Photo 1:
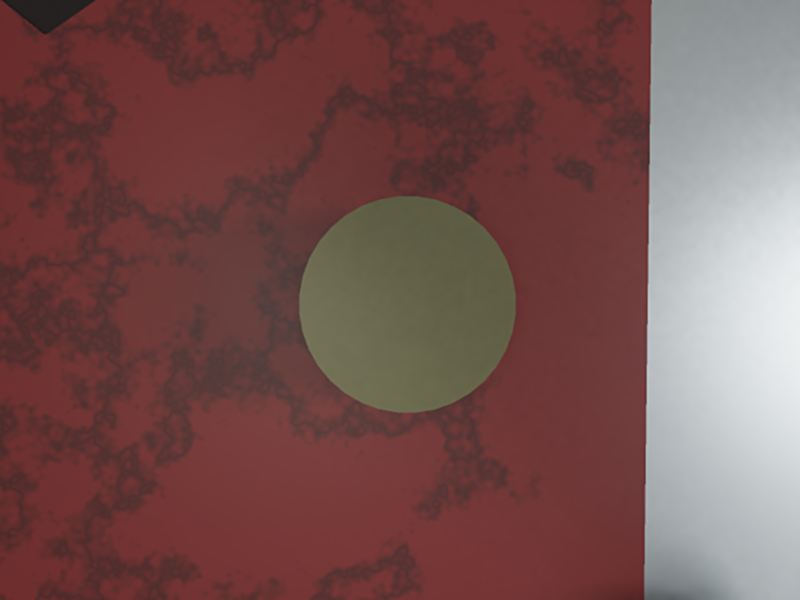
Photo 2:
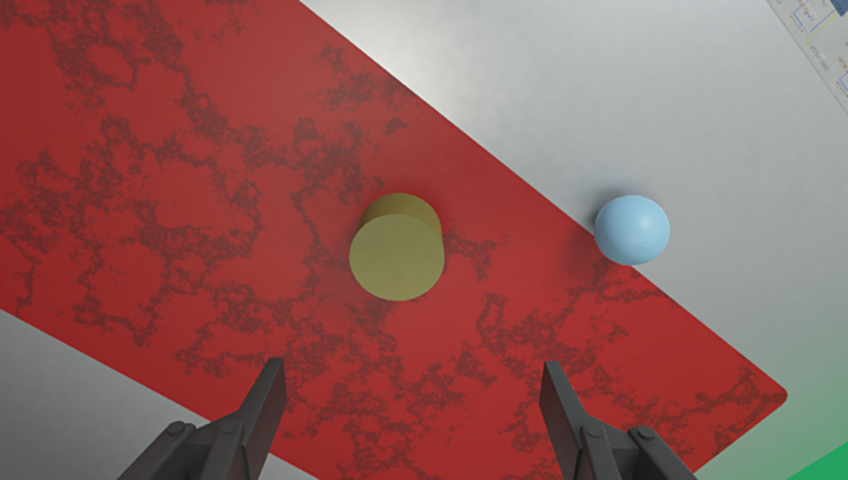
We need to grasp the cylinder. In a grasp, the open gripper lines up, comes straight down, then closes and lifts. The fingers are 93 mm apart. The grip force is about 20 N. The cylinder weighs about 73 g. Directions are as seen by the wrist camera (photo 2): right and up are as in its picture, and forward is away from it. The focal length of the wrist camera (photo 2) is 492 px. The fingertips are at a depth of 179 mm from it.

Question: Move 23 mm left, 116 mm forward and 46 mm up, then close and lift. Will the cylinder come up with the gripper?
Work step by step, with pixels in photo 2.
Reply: Open fingertips: (301, 248) and (457, 250)
Their height above the table: 13 mm
Way in: clear.
The fingers overlap it by 26 mm from their tips.
Width at the pads: 51 mm
Once gripped, the pads press on it head-on.
Weight: about 73 g
Center of mass: (398, 245), 5 mm horizontally from the middle of where it's gripped
The pads can hold that.
Answer: Yes
